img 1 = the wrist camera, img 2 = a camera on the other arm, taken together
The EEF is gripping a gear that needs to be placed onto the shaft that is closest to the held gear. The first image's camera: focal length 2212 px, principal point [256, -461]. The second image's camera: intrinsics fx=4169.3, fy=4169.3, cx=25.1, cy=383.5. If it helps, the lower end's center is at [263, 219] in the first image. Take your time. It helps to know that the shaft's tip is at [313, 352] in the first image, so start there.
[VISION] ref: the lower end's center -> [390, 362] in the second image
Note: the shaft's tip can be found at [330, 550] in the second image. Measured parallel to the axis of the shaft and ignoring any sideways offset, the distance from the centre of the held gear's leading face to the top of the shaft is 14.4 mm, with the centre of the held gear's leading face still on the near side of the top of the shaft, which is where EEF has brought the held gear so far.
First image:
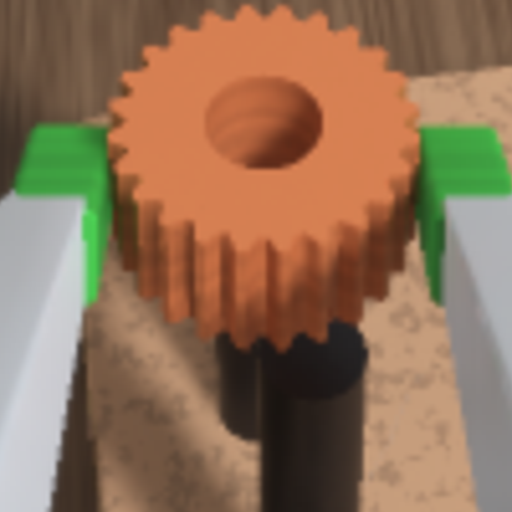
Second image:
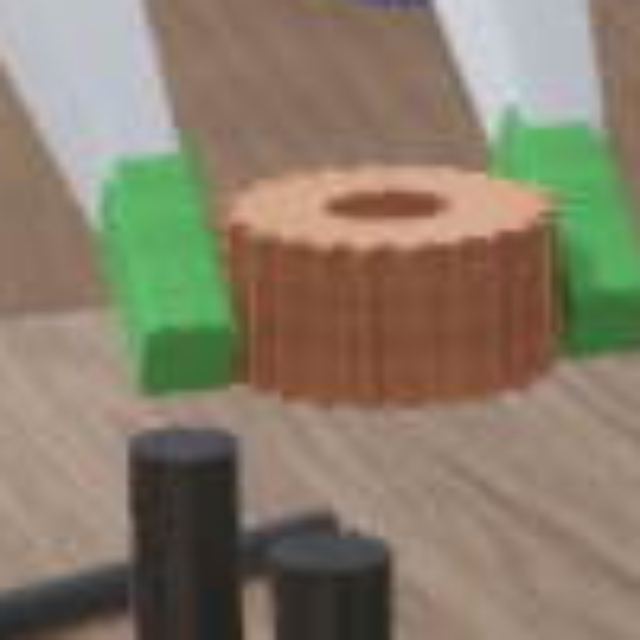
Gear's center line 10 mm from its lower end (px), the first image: [263, 135]
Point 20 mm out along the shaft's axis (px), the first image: [317, 194]
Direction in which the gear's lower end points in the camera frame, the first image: [0.00, 0.82, 0.57]
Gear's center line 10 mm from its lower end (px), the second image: [388, 227]
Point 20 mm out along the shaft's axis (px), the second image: [325, 285]
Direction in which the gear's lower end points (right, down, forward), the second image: [0.04, 0.96, 0.28]
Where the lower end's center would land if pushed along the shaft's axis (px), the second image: [392, 554]
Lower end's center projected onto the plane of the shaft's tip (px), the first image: [263, 331]
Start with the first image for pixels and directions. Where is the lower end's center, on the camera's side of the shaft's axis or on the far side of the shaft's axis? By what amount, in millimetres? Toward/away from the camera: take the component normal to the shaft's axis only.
1.9 mm to the far side
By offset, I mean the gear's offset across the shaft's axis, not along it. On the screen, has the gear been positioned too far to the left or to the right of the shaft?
It has been positioned too far to the left.
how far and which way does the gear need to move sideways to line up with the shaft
4.2 mm right
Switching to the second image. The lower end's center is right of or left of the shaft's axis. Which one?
Right
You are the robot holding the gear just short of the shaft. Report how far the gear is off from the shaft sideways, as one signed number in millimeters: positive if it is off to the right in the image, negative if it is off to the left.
+4.5 mm
